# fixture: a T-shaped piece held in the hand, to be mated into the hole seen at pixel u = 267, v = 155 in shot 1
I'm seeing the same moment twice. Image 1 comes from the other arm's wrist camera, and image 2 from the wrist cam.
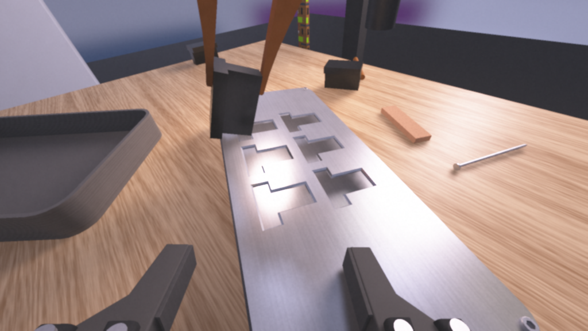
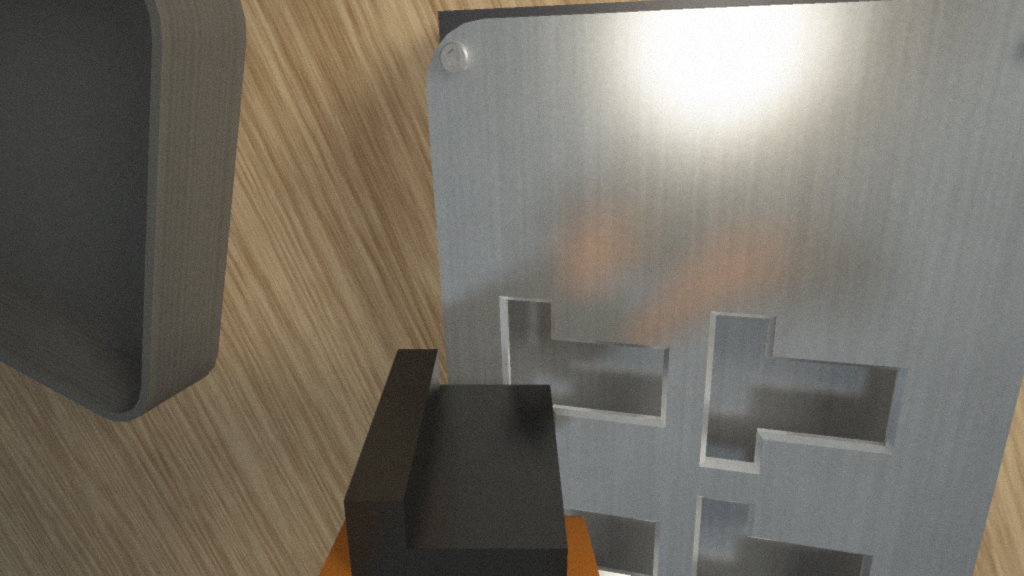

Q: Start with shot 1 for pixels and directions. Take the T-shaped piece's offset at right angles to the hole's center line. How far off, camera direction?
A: 27.5 mm too far from the camera.

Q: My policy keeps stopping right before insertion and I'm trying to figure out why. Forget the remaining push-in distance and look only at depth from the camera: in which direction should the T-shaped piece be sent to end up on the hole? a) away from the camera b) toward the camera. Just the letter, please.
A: b

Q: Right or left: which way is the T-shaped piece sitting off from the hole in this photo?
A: left

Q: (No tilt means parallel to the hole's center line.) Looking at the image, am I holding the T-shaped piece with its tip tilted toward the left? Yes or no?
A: Yes

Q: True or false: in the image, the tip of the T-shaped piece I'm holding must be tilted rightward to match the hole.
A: True

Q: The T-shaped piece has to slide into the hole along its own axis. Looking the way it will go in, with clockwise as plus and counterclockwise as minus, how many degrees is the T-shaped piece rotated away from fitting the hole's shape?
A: +2°
